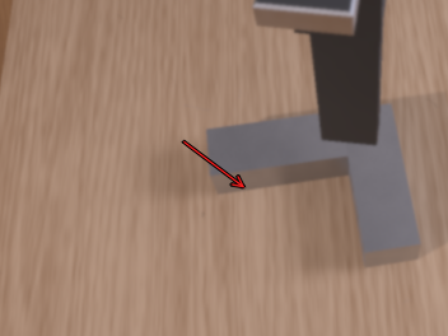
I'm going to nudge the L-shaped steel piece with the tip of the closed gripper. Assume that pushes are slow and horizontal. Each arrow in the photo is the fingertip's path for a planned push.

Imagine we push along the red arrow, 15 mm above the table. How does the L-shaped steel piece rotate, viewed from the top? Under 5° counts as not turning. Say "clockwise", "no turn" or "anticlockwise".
anticlockwise
